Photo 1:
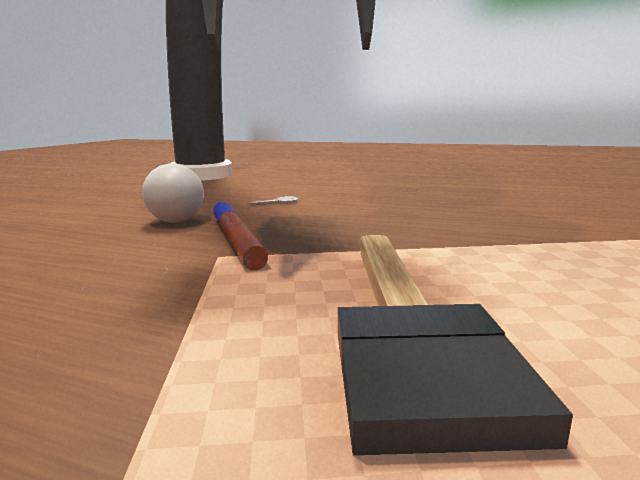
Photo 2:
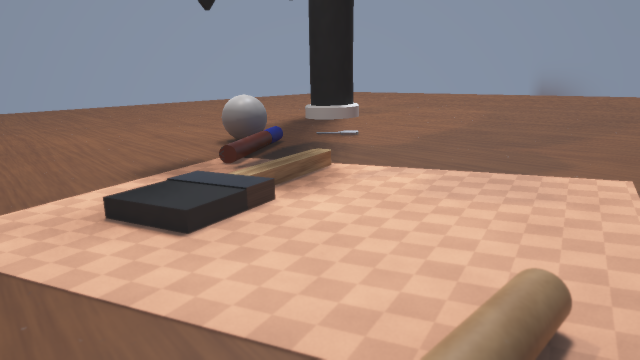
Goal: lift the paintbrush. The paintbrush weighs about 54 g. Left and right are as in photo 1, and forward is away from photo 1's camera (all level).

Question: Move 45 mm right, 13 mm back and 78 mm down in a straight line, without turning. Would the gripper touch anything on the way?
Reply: No.
